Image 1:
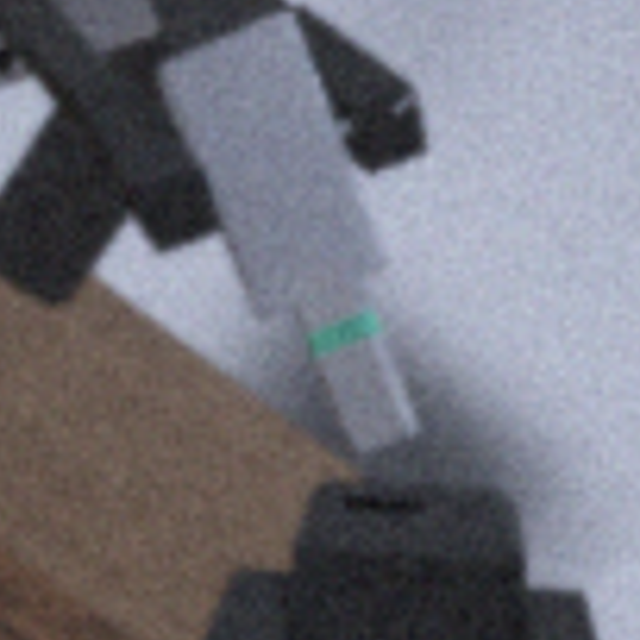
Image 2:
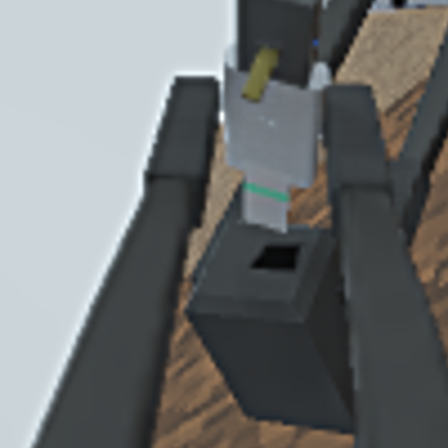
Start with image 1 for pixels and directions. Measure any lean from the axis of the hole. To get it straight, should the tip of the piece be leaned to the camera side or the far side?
Lean it 11° to the far side.
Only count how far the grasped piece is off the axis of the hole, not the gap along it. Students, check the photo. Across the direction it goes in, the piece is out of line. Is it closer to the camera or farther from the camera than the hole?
Closer
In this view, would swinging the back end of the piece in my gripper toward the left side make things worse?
Yes
